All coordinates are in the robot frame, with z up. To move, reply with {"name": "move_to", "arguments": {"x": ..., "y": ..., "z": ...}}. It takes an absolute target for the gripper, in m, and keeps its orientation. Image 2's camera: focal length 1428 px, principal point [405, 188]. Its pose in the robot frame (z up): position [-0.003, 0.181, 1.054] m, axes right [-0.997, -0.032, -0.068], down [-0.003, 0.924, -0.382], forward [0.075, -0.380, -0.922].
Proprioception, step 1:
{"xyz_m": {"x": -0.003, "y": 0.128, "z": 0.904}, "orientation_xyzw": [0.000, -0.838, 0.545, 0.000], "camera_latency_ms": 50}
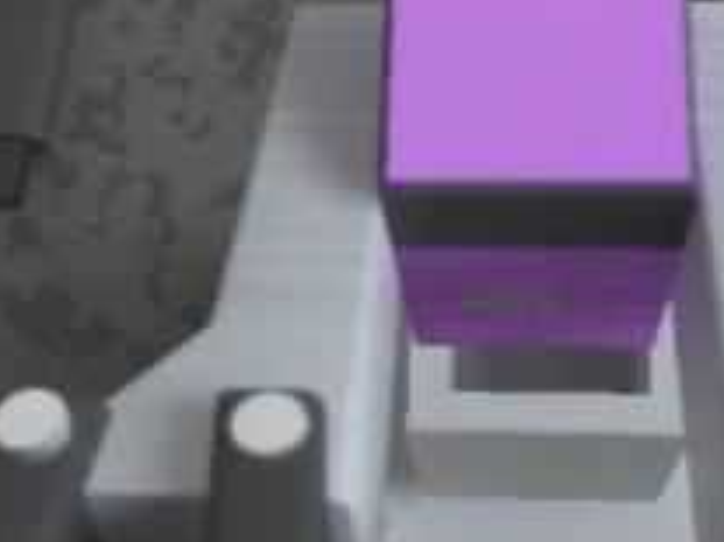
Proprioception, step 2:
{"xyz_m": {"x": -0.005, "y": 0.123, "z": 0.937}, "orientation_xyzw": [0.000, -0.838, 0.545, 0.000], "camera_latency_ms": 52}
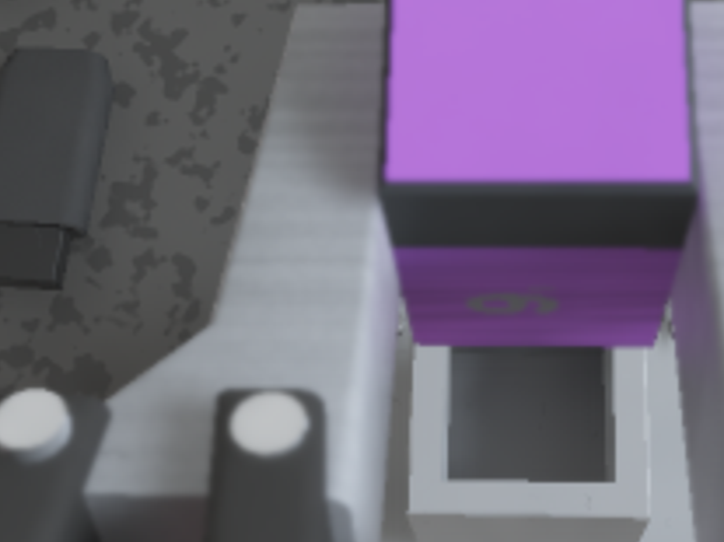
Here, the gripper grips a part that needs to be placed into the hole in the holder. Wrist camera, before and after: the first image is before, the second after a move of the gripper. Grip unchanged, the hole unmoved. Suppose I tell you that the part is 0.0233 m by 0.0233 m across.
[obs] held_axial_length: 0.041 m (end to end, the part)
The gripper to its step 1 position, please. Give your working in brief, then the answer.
Now at {"x": -0.005, "y": 0.123, "z": 0.937}
Move by {"x": 0.002, "y": 0.005, "z": -0.033}
x: -0.005 + 0.002 = -0.003
y: 0.123 + 0.005 = 0.128
z: 0.937 - 0.033 = 0.904
So: {"name": "move_to", "arguments": {"x": -0.003, "y": 0.128, "z": 0.904}}
